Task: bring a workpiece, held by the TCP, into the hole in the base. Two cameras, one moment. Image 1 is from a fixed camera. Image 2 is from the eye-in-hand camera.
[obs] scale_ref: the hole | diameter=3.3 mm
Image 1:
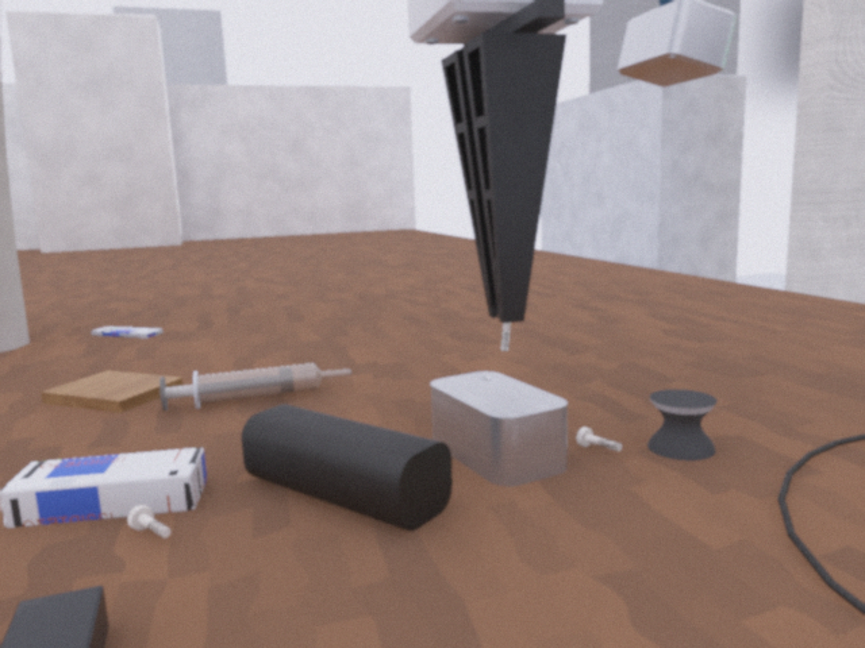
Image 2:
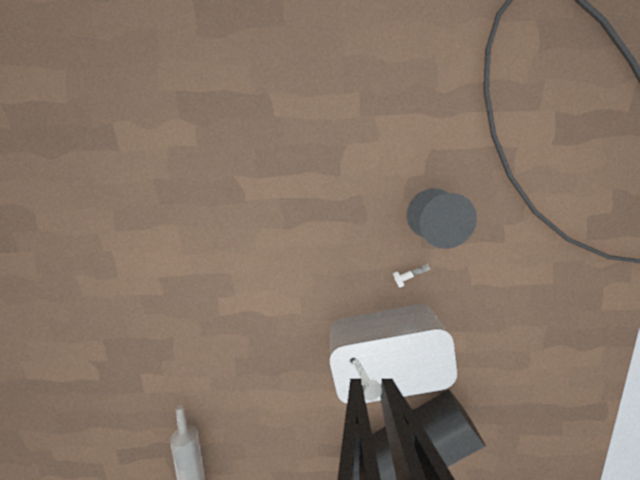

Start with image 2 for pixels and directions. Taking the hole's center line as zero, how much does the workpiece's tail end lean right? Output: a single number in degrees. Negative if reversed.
14.8
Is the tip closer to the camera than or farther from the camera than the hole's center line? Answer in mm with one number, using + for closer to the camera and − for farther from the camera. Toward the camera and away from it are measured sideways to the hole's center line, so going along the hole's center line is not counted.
7.7
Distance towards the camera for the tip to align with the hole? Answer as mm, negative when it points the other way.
-7.7
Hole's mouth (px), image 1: [486, 378]
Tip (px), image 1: [504, 349]
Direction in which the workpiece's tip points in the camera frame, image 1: [-0.03, 0.90, 0.44]
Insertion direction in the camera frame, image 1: [0.04, 0.98, 0.20]
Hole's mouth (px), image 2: [353, 361]
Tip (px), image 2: [356, 362]
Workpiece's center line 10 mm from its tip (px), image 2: [365, 379]
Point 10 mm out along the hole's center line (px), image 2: [355, 376]
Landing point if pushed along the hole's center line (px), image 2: [353, 346]
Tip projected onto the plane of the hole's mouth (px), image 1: [505, 376]
